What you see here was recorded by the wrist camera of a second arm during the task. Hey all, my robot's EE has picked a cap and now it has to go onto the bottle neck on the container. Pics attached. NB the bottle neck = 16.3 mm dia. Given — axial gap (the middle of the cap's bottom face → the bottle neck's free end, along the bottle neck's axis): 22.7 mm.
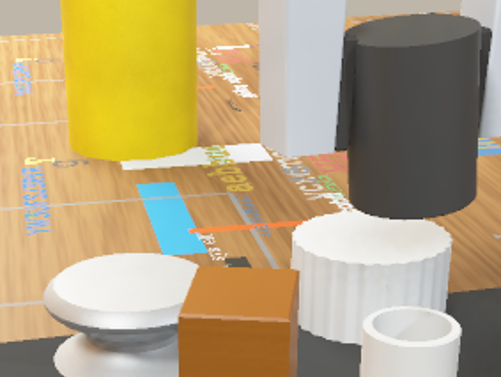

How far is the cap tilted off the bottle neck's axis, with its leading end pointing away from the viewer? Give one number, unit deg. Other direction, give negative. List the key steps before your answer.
If it were straight, the cap would be seen about 72° from end-on
It's seen about 69° from end-on
Its top leans 72 - 69 = 3° toward the viewer, so its leading end points away from the viewer
=> 3

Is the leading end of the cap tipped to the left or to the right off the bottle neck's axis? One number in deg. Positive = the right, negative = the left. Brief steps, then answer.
Leading end at (412, 196)
20 mm back along its center line: (411, 71)
If it were straight, that would be at (421, 69)
The difference has a component of 10.2 px to the left
At about 6.77 px/mm, that's 10.2 / 6.77 = 1.5 mm
Its top leans asin(1.5 / 20) = 4° that way, so its leading end points to the right
=> 4
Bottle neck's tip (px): (411, 324)
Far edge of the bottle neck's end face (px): (413, 305)
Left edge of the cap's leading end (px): (349, 198)
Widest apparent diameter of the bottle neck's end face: 98 px
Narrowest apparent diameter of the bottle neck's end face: 39 px
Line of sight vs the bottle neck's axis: 66°
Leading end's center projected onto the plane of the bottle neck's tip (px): (402, 326)
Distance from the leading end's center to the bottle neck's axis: 1.9 mm
